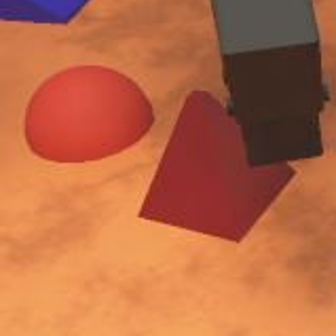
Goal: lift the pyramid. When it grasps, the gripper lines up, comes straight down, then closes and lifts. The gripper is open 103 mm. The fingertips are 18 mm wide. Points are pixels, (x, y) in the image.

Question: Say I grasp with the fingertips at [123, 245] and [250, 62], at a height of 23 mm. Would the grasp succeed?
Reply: Yes
